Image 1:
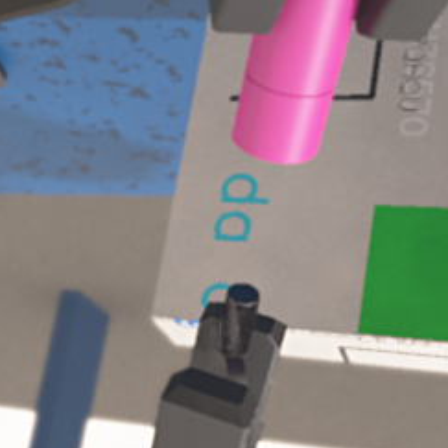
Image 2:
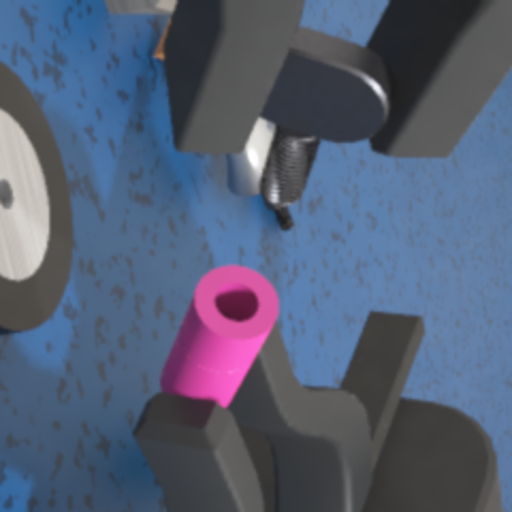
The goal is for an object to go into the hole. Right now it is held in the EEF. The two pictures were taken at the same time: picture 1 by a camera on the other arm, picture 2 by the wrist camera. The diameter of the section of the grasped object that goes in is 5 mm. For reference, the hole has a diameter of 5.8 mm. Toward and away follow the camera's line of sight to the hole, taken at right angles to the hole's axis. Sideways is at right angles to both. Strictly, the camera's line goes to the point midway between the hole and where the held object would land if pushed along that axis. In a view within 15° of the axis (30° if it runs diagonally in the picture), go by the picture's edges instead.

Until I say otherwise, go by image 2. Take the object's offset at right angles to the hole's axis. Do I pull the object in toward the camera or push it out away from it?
Push it out away from the camera, 1.5 mm.

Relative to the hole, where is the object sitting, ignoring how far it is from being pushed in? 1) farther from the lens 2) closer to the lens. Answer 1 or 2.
2

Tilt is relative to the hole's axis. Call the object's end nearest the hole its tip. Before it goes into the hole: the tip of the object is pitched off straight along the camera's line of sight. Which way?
Away from the lens

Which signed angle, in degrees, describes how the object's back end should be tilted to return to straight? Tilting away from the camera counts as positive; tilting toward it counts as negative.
+3°

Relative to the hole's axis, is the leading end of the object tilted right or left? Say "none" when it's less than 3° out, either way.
Right

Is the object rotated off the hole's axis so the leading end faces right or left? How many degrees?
5° right
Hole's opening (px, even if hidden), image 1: (274, 141)
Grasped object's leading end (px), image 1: (243, 293)
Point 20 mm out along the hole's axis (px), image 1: (243, 265)
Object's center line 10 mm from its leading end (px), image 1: (233, 341)
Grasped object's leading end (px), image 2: (281, 188)
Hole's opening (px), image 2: (236, 302)
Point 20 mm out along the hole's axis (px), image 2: (280, 213)
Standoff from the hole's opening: 25.8 mm
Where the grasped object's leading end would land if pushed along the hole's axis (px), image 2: (224, 307)
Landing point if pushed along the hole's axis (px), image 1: (282, 136)

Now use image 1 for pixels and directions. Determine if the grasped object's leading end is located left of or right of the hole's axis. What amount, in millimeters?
0.9 mm right

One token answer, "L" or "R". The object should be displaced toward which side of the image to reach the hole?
L
